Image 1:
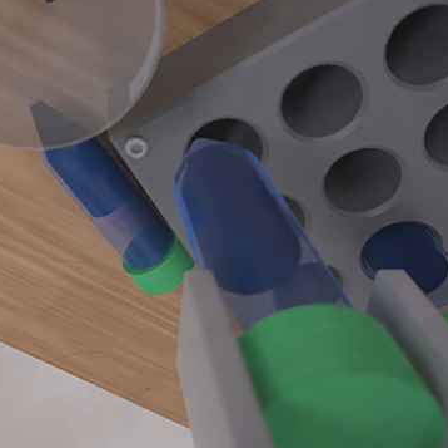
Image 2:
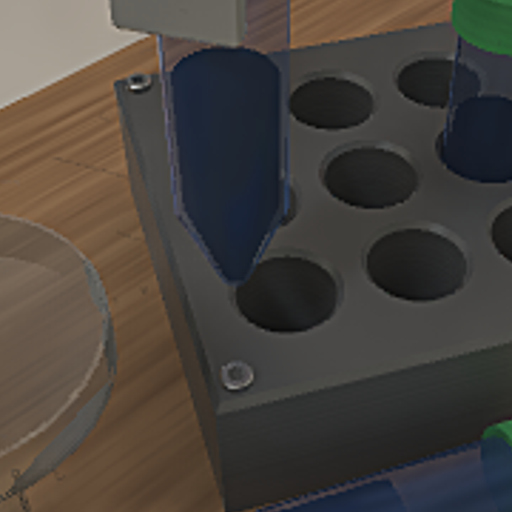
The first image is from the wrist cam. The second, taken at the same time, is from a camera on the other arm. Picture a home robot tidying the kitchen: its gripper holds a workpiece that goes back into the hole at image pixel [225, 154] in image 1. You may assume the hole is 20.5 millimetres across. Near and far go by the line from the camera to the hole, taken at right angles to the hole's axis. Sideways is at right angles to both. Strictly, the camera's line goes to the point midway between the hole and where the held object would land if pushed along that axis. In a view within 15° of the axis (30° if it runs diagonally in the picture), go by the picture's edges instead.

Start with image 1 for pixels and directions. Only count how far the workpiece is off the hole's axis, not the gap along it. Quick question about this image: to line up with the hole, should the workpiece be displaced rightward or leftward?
It should be displaced rightward.
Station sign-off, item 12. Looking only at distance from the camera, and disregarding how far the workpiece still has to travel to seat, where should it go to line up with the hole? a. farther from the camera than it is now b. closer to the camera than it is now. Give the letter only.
a
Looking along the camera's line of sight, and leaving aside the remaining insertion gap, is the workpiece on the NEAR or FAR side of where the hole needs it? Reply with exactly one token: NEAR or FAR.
NEAR
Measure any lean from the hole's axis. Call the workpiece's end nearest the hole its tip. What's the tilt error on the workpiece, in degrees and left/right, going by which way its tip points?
3° left
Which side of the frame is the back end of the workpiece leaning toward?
Right
